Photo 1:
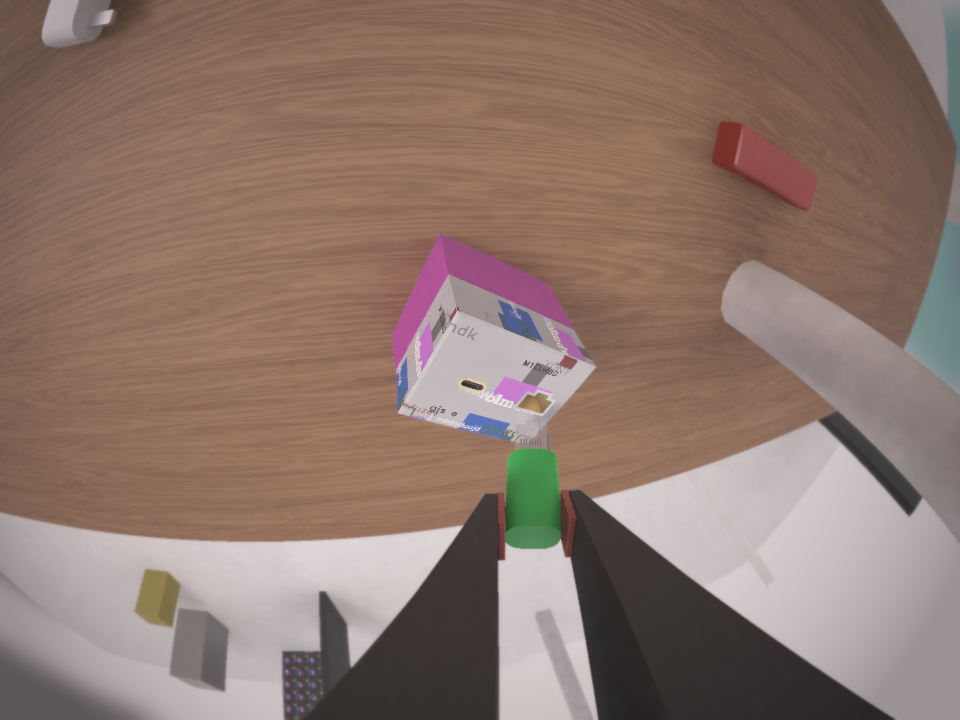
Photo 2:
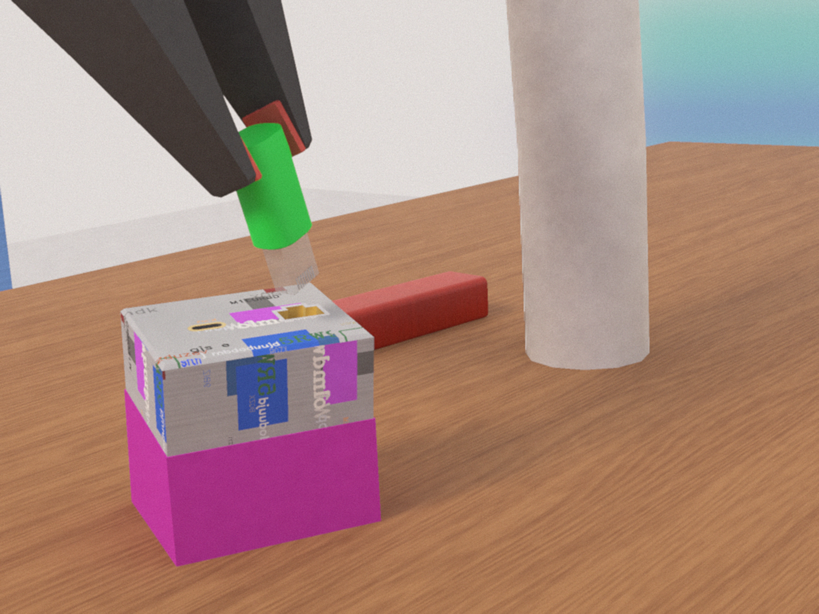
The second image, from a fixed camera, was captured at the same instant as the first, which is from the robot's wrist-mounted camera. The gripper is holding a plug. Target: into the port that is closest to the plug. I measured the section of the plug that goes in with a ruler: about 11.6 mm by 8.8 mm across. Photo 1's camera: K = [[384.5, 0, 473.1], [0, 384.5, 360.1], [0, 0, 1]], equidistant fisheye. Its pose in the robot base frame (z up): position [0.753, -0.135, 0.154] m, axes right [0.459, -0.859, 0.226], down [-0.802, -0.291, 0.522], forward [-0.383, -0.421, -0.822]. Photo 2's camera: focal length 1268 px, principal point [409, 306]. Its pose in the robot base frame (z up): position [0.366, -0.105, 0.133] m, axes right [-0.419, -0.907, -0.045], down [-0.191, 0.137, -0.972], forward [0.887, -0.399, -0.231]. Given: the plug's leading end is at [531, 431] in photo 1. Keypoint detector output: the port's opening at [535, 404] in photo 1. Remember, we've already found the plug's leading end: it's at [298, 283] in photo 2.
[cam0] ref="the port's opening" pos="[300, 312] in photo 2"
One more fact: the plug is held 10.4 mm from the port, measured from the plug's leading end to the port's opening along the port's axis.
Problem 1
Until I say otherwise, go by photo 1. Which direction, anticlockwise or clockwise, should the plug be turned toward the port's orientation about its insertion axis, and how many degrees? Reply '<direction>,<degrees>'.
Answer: clockwise,32
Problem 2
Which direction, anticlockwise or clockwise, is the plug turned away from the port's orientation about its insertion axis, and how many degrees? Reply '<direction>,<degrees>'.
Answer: anticlockwise,32
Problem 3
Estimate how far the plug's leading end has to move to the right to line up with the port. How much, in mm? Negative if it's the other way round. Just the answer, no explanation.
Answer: 4.7
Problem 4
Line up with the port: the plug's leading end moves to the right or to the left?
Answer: right
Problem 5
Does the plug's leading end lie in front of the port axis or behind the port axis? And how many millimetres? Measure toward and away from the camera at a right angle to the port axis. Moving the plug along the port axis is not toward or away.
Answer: behind, 1.2 mm
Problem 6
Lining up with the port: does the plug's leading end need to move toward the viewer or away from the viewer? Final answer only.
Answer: toward
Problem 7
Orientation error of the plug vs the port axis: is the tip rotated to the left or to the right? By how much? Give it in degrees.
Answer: right, 12°
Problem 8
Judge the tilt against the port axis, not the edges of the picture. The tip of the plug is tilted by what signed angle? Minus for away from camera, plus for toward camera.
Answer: -11°
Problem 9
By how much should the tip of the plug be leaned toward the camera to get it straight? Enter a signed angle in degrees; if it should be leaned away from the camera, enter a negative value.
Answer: 11°
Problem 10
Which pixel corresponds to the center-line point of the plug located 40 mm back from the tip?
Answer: [532, 524]
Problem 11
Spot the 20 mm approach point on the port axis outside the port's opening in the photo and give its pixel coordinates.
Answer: [550, 445]
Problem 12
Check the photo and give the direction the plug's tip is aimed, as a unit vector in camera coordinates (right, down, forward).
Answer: [0.10, -0.54, 0.84]
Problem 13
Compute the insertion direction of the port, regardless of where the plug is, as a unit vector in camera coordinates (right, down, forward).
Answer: [-0.16, -0.63, 0.76]
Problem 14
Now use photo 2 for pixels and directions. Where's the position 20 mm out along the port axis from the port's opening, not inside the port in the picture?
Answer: [299, 245]
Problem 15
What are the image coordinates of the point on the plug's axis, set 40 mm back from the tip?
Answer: [256, 151]
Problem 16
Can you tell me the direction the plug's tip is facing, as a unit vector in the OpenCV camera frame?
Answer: [0.23, 0.85, 0.47]
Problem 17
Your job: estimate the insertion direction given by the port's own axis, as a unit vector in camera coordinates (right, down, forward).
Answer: [-0.01, 0.94, 0.35]
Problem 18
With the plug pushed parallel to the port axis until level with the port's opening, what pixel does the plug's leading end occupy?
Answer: [298, 318]
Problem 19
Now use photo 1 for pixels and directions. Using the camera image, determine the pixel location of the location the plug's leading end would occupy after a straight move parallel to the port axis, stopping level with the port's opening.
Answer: [524, 410]
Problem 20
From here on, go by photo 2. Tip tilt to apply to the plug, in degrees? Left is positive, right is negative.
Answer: +15°
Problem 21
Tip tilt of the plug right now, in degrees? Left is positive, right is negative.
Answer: -15°
